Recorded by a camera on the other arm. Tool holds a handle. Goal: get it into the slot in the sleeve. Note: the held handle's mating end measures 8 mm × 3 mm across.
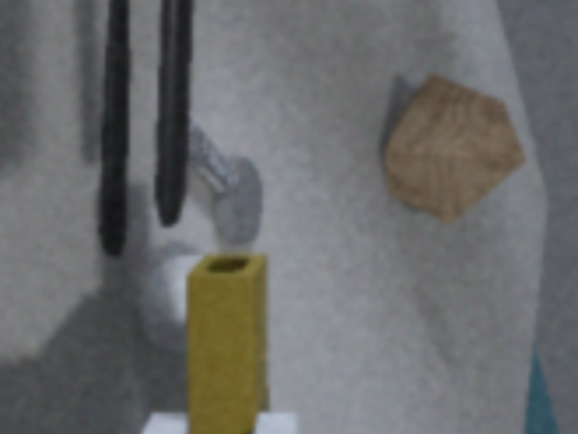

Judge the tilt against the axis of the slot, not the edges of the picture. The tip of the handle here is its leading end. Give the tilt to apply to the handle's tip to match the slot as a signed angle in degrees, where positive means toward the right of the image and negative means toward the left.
+3°
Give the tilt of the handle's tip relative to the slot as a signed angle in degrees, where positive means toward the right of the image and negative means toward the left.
-3°
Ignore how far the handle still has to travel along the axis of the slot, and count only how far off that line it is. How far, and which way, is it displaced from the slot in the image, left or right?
8 mm left
